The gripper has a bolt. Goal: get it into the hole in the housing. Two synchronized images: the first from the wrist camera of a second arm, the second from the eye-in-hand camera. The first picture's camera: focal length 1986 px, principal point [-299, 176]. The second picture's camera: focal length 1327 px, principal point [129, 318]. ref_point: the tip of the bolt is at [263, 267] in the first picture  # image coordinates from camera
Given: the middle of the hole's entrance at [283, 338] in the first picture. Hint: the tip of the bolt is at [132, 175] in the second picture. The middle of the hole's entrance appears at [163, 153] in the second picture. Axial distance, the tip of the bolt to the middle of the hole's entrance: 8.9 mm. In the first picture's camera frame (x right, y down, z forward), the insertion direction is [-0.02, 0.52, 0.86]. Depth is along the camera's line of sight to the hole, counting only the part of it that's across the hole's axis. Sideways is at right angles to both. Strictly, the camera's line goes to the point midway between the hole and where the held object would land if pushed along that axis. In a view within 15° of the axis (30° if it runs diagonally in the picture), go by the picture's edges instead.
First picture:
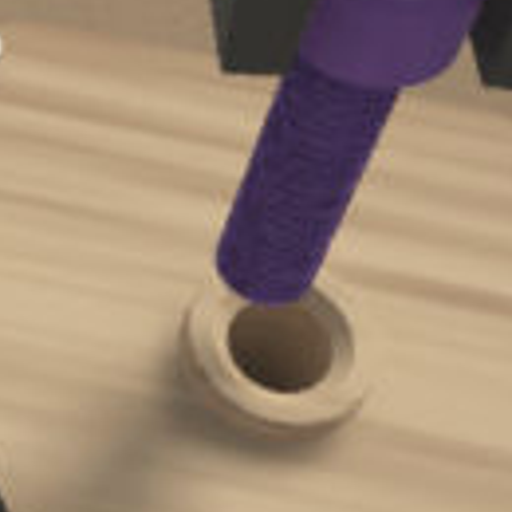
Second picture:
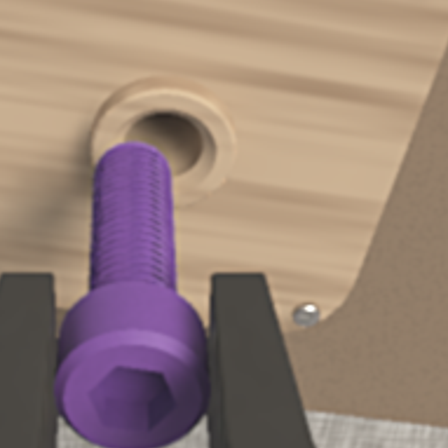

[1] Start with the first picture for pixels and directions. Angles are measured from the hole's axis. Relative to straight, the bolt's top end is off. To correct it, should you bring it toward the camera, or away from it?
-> toward
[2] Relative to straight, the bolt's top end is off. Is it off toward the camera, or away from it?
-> away
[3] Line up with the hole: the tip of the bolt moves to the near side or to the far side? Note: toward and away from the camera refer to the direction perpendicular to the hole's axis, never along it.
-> Near side
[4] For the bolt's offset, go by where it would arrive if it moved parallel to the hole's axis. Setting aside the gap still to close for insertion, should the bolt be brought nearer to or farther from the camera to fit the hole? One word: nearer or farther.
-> nearer
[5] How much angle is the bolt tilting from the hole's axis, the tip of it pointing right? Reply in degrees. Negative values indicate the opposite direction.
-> 3.6
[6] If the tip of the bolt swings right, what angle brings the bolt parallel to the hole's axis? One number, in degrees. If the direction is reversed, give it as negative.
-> -3.6
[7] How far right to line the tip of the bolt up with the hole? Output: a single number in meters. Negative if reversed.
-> 0.0050
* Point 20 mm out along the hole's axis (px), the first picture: [342, 240]
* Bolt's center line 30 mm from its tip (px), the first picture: [349, 61]
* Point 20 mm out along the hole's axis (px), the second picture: [166, 250]
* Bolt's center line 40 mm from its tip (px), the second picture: [132, 369]
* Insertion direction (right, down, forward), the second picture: [0.00, -0.68, 0.74]
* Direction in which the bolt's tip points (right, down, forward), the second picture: [0.00, -0.58, 0.82]
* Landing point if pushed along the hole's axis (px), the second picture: [132, 134]
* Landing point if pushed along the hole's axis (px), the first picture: [240, 308]
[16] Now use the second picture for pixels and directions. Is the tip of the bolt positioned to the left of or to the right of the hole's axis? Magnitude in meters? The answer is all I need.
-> Left, 0.0040 m
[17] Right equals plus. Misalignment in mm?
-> -4.0 mm
